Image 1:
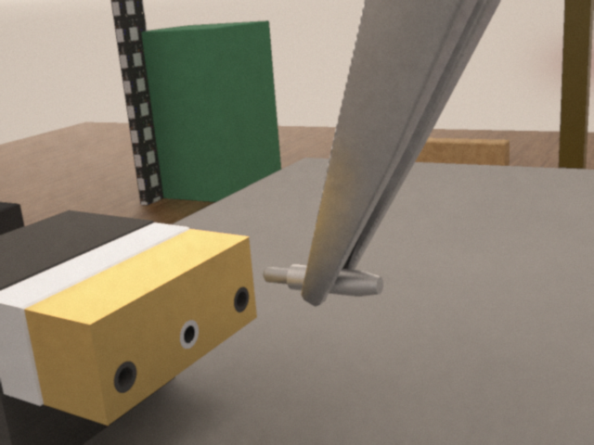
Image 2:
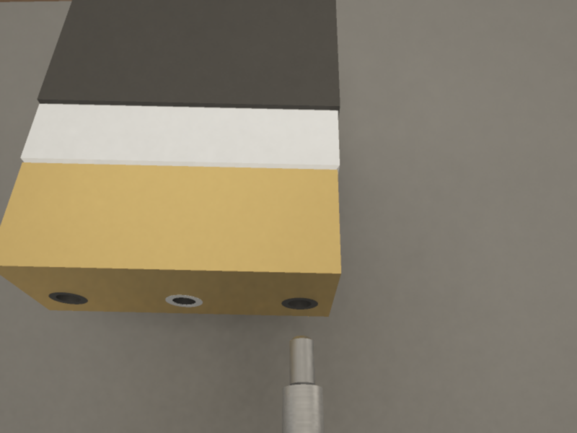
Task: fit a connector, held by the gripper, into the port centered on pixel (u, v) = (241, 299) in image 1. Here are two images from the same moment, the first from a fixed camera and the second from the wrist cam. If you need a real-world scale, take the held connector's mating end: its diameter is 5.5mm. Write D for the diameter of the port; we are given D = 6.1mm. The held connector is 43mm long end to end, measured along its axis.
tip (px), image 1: [266, 274]
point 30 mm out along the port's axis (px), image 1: [312, 312]
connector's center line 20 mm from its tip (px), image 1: [316, 279]
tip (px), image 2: [301, 338]
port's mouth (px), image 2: [299, 303]
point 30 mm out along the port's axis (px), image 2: [298, 429]
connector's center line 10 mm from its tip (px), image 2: [302, 383]
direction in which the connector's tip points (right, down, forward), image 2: [0.00, -0.86, 0.52]
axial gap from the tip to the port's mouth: 11.9 mm
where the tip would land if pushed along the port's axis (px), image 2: [301, 288]
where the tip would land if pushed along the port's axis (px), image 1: [238, 270]
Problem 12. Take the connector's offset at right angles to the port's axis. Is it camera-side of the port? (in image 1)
Yes.
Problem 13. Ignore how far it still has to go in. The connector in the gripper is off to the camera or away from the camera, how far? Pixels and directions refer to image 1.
To the camera, 5.1 mm.
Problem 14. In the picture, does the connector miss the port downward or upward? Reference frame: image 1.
It misses upward in the picture.
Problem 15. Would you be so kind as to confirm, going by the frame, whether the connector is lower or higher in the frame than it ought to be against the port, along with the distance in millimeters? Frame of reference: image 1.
Higher, 10.4 mm
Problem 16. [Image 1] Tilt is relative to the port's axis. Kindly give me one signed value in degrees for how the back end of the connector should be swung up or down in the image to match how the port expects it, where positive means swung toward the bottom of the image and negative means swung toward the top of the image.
+3°
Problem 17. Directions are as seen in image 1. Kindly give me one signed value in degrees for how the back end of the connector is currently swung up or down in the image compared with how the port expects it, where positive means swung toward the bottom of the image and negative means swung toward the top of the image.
-3°
